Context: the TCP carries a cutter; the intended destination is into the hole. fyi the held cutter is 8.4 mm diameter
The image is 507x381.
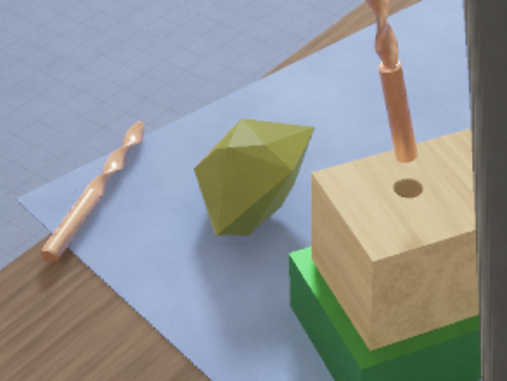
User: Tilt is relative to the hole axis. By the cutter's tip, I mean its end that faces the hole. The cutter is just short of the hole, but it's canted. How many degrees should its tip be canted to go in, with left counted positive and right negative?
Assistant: +10.6°
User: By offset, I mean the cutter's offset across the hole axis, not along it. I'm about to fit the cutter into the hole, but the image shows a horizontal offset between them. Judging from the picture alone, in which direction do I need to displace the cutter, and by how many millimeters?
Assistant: Right, 1.0 mm.
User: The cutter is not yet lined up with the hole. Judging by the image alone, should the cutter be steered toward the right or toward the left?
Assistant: Toward the right
